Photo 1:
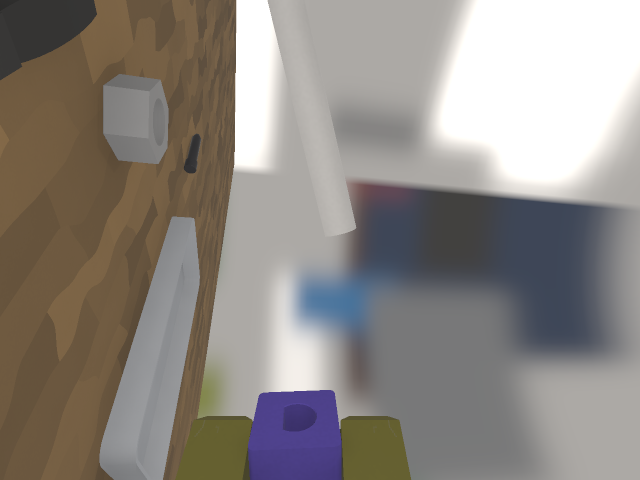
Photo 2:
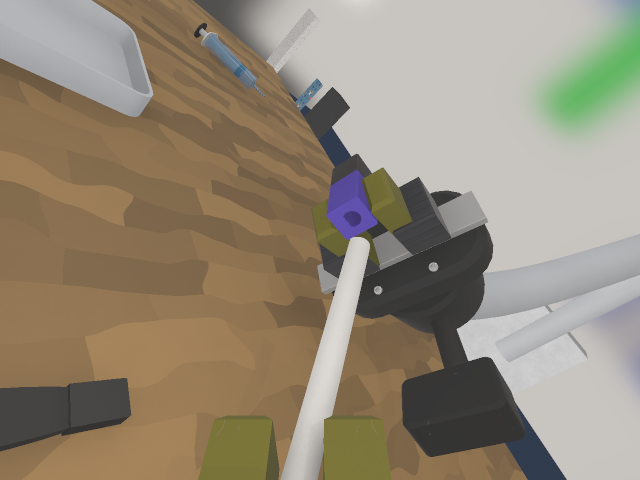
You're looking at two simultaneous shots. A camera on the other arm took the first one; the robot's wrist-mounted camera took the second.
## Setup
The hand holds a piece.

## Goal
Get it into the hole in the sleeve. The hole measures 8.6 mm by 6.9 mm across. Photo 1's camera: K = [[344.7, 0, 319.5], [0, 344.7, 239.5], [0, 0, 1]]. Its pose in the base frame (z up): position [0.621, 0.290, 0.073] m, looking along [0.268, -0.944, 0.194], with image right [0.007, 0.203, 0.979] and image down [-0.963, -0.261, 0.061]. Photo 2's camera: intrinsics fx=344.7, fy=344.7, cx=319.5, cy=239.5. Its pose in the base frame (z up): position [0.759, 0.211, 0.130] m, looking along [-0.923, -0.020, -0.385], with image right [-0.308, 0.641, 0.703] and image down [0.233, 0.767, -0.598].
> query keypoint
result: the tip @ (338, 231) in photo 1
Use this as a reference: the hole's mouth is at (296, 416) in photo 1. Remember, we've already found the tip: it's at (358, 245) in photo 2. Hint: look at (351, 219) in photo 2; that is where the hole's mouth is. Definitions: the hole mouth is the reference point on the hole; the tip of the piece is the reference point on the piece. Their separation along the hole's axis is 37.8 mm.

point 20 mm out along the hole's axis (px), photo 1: (293, 327)
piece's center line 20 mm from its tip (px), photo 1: (317, 140)
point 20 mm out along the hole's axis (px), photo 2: (351, 245)
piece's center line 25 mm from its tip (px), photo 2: (343, 302)
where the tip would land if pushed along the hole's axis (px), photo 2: (358, 192)
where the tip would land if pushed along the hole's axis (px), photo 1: (339, 386)

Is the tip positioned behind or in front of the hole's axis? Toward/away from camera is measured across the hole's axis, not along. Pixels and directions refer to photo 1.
behind

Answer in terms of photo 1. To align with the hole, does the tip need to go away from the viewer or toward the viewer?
toward

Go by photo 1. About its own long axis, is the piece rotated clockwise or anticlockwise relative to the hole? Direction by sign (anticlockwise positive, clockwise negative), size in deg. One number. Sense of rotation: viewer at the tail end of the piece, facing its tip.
-19

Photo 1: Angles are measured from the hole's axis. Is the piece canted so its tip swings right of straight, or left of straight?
Right

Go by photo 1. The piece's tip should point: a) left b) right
a

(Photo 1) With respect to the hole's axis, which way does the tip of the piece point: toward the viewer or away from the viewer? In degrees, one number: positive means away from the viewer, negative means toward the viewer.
1

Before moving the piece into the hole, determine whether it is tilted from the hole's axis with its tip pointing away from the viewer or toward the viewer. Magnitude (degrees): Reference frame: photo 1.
1° away

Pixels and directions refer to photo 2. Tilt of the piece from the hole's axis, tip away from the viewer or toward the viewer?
toward

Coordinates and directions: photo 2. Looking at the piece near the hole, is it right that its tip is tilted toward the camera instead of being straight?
Yes
